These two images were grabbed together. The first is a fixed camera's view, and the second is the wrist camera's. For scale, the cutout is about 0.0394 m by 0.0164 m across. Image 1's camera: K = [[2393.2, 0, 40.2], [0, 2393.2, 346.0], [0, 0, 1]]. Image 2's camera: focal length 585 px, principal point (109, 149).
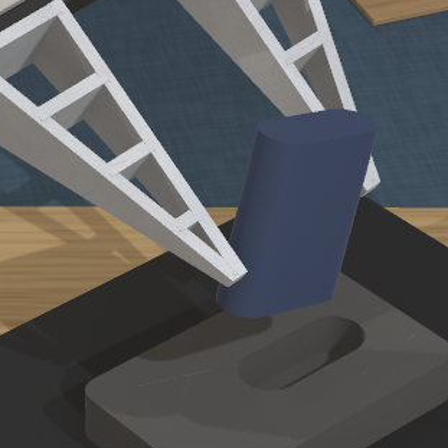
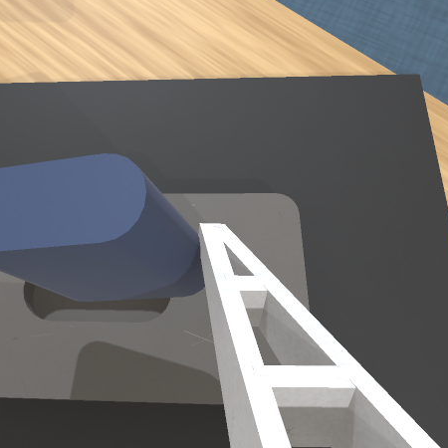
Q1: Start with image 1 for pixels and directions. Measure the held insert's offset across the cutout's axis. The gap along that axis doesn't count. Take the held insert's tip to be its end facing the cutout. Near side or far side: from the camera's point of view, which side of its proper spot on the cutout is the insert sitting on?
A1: Near side
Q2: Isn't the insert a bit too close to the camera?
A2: Yes
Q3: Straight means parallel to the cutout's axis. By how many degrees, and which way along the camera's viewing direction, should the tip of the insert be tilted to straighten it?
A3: 11° away from the camera
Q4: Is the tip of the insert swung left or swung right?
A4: It's swung left.
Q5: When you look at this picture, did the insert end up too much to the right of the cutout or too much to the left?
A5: left
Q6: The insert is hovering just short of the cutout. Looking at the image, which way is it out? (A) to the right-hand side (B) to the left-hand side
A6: B
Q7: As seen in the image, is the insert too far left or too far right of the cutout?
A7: Too far left
